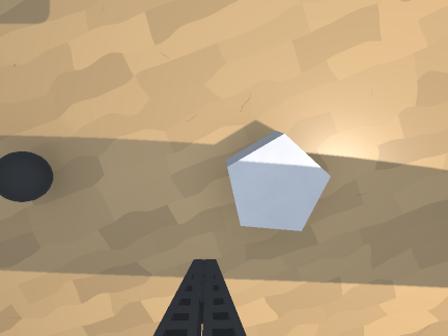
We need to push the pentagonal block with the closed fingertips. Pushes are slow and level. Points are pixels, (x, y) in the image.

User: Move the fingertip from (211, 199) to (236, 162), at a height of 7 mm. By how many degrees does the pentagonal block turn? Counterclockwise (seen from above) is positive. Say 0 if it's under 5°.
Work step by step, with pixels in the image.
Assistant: In the image, it goes mostly up.
The center of mass is at (272, 182).
The push's line passes left of the center of mass.
Pushing up, left of the center of mass, turns it clockwise.
Answer: -16
